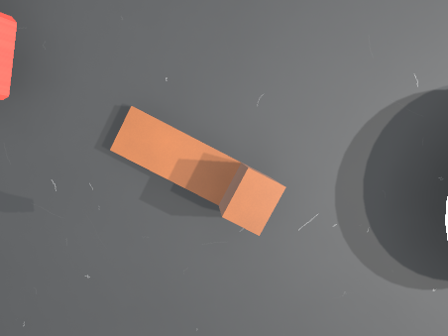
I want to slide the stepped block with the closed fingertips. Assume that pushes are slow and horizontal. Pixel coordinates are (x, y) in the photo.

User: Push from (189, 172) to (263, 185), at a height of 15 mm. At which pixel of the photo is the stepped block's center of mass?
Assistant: (215, 177)

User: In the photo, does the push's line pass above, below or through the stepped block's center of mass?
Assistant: Through it

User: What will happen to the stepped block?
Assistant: It slides along with almost no turn.
